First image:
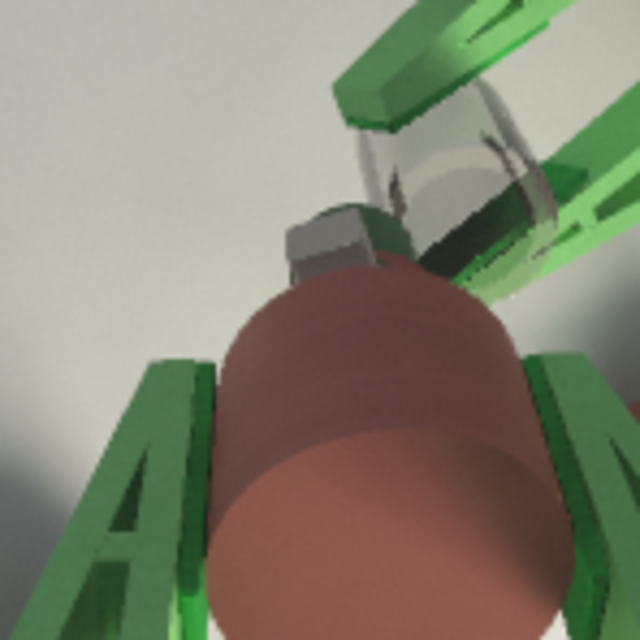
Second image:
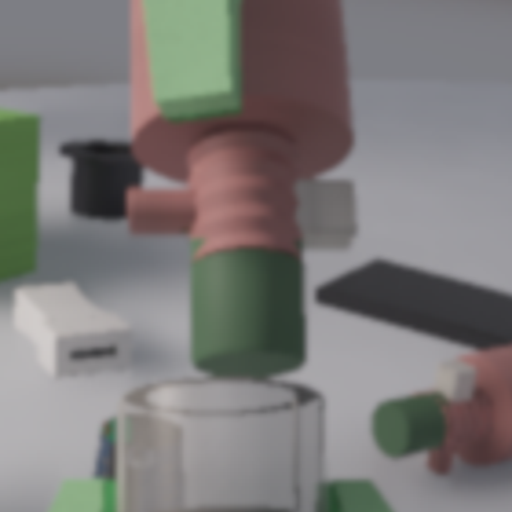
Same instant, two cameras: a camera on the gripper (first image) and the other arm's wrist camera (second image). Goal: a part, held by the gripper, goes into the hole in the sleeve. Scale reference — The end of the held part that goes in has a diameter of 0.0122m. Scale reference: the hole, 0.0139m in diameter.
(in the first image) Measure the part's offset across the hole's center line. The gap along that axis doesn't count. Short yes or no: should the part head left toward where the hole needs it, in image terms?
No

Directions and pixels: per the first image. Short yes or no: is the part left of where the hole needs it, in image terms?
Yes

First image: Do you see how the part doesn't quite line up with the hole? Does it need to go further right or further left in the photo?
It needs to go further right.
